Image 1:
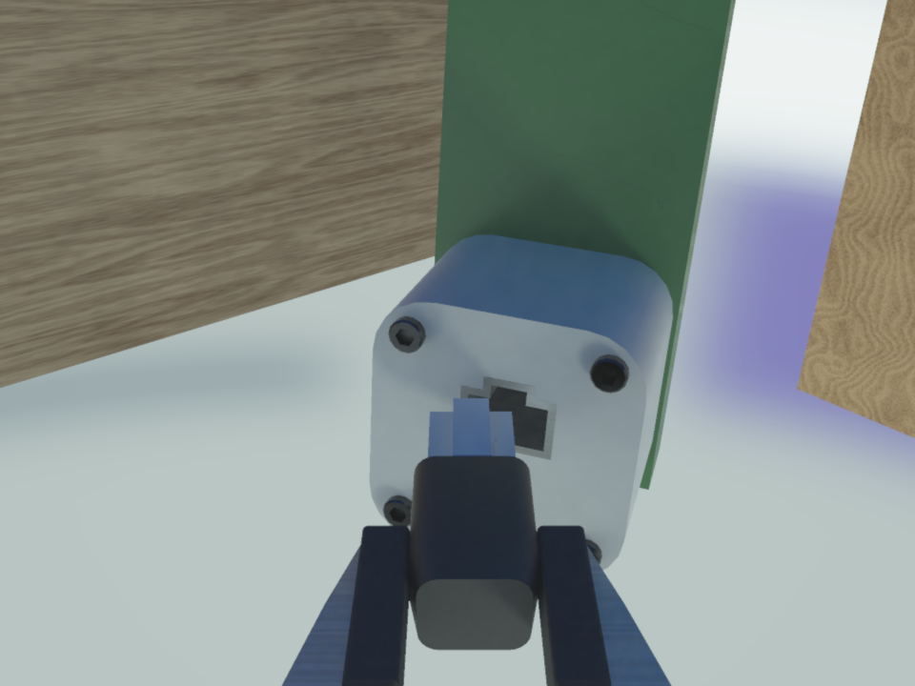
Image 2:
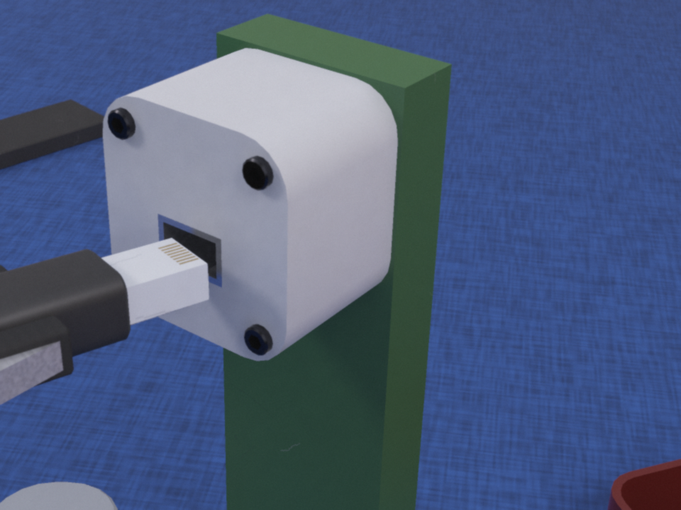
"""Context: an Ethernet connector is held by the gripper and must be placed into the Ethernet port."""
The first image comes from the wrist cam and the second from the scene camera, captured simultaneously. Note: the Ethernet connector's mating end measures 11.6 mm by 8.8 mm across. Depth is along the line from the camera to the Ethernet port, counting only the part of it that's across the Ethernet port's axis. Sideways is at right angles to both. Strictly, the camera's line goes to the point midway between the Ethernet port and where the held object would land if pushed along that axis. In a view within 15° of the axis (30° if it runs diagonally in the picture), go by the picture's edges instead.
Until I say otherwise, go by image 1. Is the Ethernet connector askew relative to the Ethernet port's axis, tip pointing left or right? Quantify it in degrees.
left, 16.6°
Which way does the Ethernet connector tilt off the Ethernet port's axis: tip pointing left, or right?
left
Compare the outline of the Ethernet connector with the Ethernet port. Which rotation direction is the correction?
Clockwise
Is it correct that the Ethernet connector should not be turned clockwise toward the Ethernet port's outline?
No
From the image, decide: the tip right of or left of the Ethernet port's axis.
left
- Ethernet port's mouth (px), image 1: (506, 422)
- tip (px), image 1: (470, 430)
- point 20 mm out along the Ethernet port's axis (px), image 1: (465, 496)
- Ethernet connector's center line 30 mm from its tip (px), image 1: (473, 566)
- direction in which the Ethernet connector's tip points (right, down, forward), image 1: [0.00, -0.45, 0.89]
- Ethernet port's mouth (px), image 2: (189, 250)
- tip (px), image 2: (191, 267)
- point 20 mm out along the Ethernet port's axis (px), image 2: (103, 298)
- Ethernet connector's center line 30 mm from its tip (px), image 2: (19, 319)
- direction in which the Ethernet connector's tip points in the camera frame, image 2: [0.81, -0.26, 0.53]
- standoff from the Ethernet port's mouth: 4.2 mm
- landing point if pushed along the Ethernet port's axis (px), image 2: (208, 258)
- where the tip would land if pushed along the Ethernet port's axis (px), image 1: (478, 416)
